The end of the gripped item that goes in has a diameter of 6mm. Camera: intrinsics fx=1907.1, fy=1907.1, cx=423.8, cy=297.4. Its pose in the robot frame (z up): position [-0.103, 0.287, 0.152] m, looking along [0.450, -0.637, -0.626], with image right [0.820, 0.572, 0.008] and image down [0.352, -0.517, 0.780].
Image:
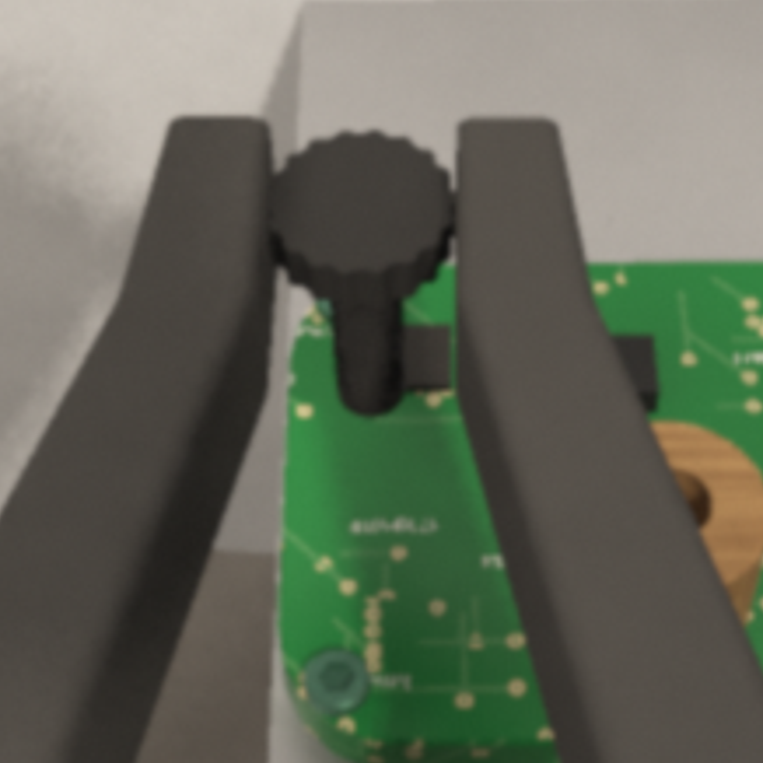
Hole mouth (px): (669,502)
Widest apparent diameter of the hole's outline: 87 px
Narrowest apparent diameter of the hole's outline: 72 px
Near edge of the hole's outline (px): (669,539)
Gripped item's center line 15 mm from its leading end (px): (365,278)
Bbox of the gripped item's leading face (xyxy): [337, 363, 405, 418]
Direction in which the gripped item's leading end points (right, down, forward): [0.01, 0.63, 0.78]
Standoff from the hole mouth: 3.7 mm
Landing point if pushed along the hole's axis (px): (372,416)
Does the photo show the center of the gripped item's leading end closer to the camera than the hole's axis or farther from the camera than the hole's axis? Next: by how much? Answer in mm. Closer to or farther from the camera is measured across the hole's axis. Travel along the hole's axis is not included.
7.0 mm farther
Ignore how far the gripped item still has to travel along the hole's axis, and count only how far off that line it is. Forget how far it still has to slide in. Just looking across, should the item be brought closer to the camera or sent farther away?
closer
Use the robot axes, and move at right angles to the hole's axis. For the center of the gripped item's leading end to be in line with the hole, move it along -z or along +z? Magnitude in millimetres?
9.1 mm +z
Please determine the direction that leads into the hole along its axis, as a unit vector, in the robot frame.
[0.58, -0.82, 0.00]
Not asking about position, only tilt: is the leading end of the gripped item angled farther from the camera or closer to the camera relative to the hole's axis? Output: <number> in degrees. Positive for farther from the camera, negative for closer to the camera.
0
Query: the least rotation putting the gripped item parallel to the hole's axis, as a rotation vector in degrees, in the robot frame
[0, 0, 0]
